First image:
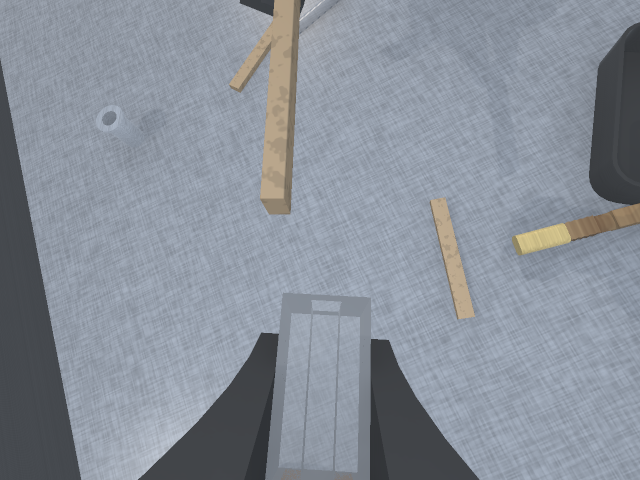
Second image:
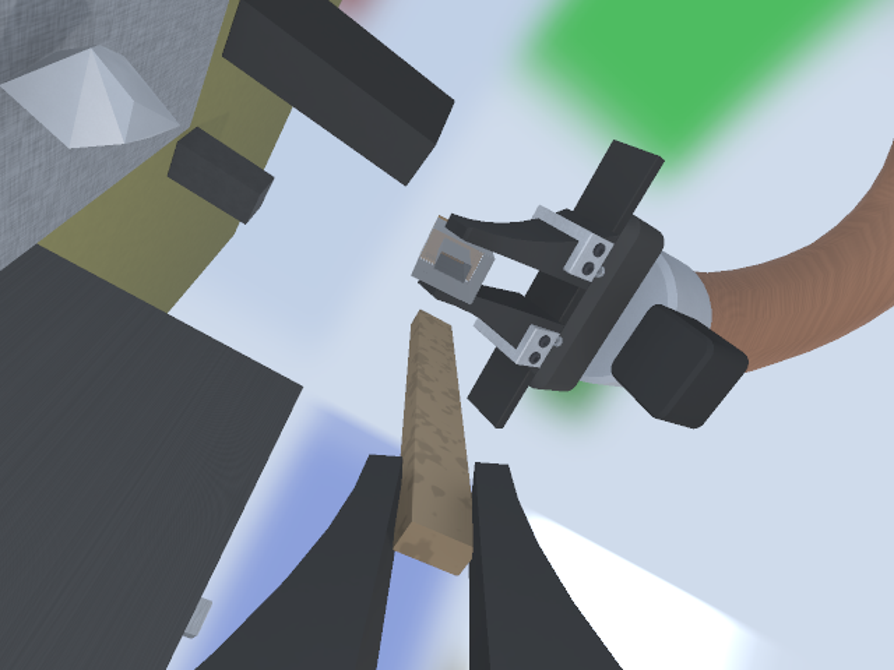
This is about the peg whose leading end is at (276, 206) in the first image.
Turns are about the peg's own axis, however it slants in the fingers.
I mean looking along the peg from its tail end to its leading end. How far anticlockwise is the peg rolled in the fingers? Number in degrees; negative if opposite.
-26
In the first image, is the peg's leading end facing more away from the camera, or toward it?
toward
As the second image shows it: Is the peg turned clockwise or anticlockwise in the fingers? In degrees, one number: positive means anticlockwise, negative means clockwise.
-26
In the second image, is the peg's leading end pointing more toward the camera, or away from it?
away
